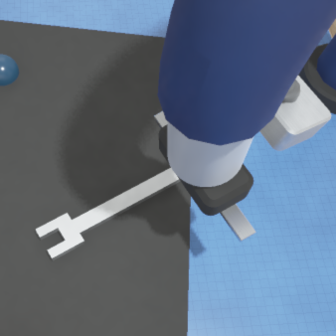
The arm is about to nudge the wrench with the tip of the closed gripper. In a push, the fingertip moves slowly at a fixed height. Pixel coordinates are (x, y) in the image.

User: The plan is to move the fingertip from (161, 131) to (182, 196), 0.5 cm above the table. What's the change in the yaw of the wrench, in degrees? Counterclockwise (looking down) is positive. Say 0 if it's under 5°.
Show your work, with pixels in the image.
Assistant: In the image, it goes mostly down.
The center of mass is at (116, 206).
The push's line passes right of the center of mass.
Pushing down, right of the center of mass, turns it clockwise.
Answer: -20
